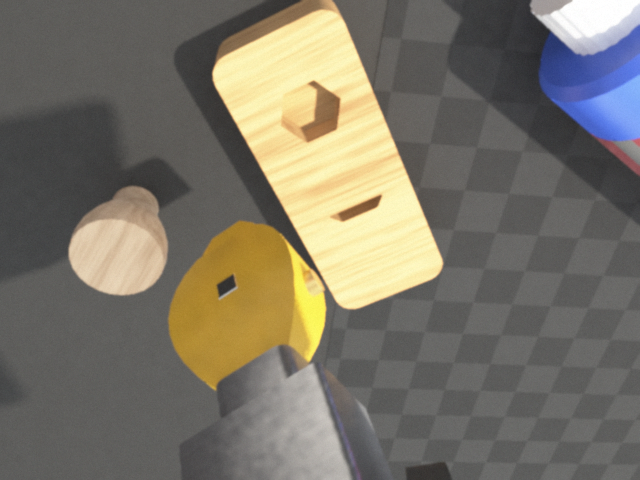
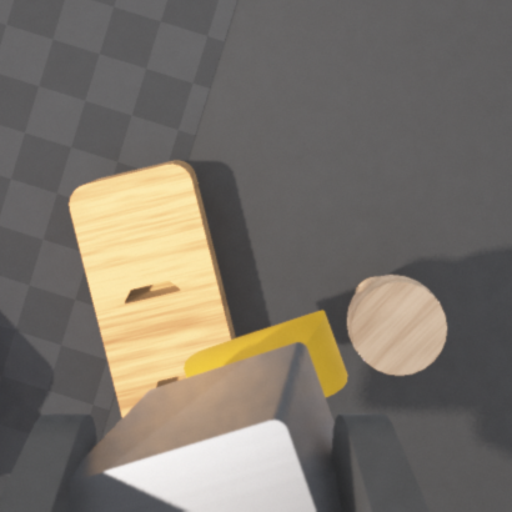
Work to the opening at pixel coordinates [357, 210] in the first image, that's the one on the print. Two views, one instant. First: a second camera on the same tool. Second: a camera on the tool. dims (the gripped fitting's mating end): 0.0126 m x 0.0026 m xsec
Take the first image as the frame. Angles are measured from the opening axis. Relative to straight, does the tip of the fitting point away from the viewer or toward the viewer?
toward
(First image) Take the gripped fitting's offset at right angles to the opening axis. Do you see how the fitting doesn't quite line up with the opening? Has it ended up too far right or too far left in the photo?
It's ended up too far left.
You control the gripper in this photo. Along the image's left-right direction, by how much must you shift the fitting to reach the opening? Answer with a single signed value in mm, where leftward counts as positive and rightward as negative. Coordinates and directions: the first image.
-28.4 mm
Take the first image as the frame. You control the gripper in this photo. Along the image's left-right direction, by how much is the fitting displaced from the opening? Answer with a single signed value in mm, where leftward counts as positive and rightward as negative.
+28.4 mm
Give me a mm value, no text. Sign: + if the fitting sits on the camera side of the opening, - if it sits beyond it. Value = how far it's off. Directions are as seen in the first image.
3.3
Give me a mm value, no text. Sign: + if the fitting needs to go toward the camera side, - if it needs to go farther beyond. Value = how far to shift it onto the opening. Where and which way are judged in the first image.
-3.3
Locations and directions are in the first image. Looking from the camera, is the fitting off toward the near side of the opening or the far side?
Near side
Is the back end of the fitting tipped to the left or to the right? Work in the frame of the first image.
right
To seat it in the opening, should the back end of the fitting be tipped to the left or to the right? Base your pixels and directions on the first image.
left
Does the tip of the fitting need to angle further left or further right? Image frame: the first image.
Further right
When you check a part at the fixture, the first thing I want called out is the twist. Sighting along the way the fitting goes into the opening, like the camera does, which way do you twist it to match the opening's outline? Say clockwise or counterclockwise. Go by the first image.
clockwise
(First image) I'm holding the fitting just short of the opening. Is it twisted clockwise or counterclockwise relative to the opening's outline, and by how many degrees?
Counterclockwise, 7 degrees.
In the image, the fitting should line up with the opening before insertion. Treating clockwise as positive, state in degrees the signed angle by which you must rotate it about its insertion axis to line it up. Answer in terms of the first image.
+7°
